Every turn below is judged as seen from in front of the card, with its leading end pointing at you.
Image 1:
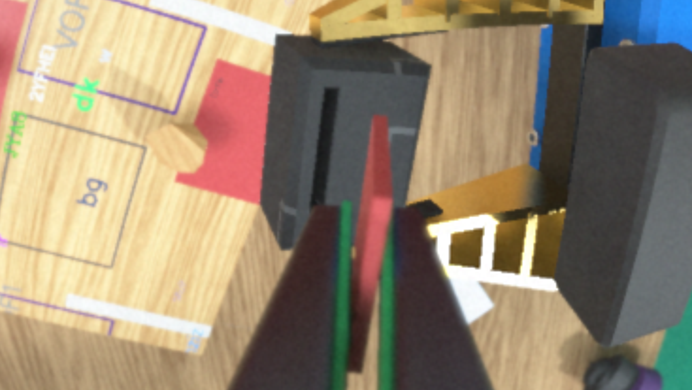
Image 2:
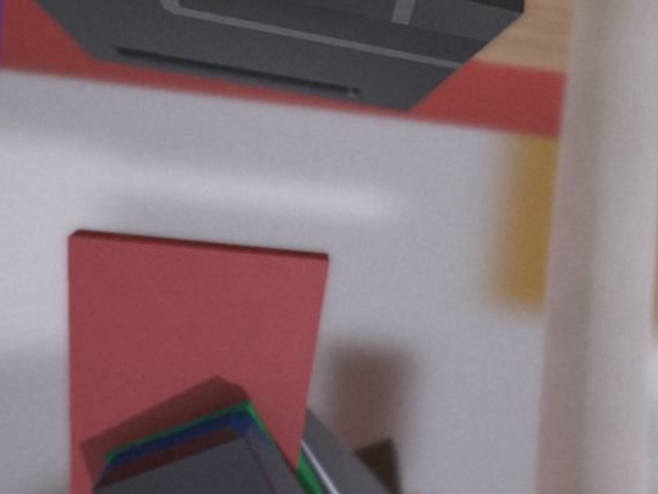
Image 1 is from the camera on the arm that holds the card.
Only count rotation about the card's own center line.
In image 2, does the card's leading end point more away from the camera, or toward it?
Toward

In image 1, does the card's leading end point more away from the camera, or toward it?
Away

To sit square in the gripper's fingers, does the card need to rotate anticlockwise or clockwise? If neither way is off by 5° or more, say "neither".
Clockwise

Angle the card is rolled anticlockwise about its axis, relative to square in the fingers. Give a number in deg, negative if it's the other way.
+6.4
